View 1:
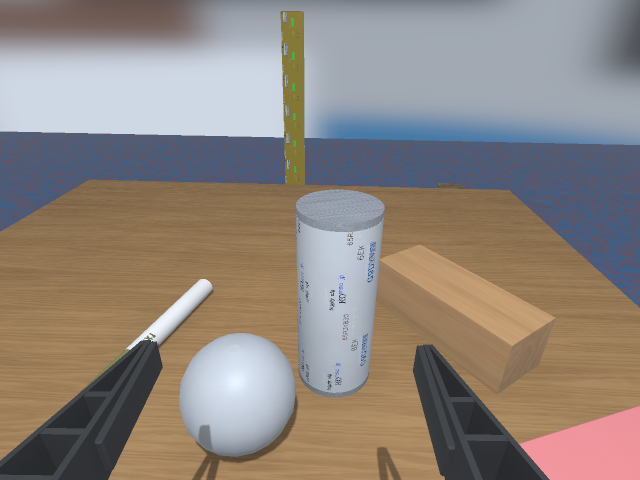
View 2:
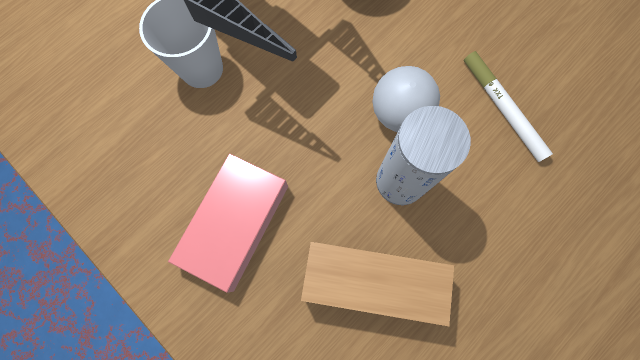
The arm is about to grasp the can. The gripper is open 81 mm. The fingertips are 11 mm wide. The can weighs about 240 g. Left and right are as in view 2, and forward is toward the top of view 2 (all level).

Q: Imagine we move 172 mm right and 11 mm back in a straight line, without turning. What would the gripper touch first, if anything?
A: Nothing
